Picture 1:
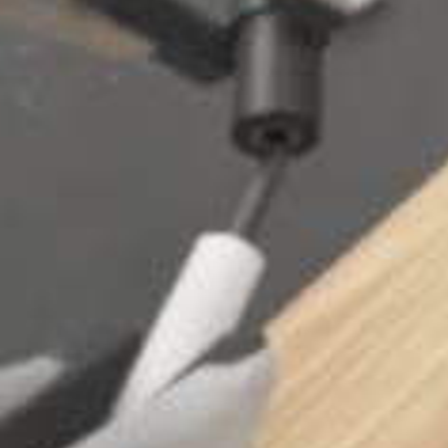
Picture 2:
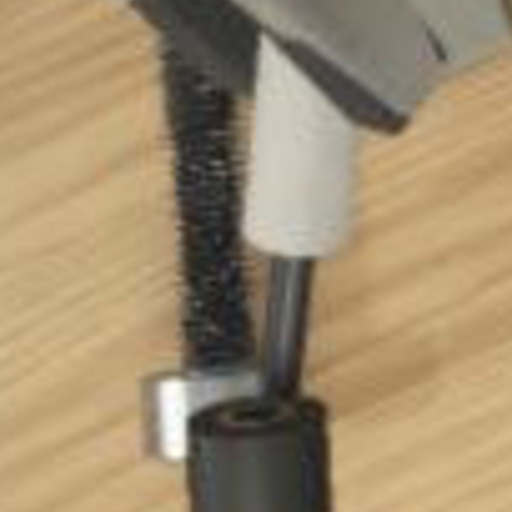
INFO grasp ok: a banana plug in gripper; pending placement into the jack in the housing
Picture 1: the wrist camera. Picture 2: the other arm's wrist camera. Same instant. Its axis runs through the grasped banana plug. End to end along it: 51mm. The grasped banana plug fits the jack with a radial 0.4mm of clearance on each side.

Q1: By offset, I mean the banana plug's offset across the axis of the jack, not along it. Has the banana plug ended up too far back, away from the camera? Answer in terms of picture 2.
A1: Yes
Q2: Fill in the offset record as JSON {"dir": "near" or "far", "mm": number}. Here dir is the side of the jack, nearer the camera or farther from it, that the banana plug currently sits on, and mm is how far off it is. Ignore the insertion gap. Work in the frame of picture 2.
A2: {"dir": "far", "mm": 1.9}
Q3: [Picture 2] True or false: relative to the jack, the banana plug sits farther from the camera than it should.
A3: True
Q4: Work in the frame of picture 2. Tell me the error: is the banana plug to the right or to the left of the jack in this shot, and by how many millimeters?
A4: To the right, 2.2 millimeters
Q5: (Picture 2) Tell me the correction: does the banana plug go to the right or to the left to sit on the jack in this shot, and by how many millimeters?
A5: To the left, 2.2 millimeters
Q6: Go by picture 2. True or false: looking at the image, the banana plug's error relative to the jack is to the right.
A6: True
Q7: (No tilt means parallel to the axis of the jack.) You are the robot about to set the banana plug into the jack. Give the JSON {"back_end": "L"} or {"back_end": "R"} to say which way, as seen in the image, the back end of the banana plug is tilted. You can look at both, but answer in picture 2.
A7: {"back_end": "R"}
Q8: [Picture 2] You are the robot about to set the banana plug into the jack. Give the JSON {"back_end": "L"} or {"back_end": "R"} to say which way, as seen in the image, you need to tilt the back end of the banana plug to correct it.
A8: {"back_end": "L"}
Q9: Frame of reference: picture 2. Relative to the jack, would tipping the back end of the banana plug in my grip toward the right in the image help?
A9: No
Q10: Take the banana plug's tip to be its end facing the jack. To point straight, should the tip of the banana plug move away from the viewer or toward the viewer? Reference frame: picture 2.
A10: toward
